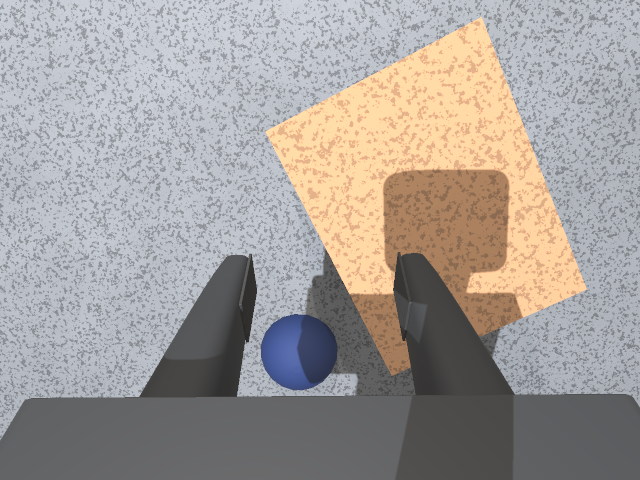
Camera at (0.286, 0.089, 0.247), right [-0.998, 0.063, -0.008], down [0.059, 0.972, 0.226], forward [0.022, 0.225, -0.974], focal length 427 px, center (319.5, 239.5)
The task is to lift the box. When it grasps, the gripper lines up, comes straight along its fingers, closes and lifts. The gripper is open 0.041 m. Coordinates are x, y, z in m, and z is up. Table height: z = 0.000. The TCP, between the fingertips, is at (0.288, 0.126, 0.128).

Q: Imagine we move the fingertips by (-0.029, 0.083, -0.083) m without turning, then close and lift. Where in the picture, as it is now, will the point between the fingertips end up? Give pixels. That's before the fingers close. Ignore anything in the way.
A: (389, 373)

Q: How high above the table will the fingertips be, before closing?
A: 0.045 m

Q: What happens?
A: The fingers miss it, and close on air.

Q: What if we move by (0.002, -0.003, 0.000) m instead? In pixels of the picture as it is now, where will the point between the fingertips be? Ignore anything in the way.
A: (316, 263)

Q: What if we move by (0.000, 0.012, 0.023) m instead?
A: (326, 346)

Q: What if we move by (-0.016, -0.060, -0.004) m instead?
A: (372, 51)

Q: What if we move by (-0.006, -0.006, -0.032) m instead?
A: (341, 228)

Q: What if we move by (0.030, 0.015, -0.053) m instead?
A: (254, 273)

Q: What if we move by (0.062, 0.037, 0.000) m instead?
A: (135, 394)

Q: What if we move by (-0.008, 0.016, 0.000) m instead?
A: (355, 320)

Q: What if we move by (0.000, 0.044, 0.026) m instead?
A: (335, 466)
